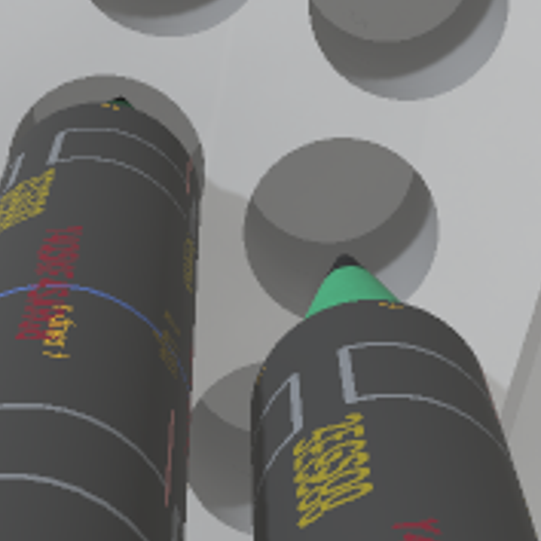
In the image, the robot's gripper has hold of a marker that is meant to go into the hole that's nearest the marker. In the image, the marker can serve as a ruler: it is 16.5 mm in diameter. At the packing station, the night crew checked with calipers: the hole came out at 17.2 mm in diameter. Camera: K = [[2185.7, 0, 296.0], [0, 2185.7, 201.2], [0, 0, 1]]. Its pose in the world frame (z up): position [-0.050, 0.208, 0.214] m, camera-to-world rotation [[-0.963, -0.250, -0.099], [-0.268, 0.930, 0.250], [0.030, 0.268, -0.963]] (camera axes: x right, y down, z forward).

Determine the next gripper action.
It's lined up and straight, so guide it straight in.
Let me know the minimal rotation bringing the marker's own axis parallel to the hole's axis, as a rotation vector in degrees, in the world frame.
[0, 0, 0]
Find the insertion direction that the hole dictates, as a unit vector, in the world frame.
[0.00, 0.00, -1.00]
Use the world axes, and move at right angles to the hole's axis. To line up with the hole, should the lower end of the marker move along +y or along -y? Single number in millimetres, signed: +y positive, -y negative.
0
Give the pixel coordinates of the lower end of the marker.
(344, 263)
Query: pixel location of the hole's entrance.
(341, 232)
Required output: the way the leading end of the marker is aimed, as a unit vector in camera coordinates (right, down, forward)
[-0.03, -0.27, 0.96]
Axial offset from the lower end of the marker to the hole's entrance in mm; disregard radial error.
9 mm
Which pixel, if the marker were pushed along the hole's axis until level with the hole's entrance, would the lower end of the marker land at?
(339, 234)
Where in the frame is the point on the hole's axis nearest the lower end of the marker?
(346, 262)
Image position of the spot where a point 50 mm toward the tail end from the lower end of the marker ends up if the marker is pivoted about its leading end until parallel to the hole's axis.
(386, 502)
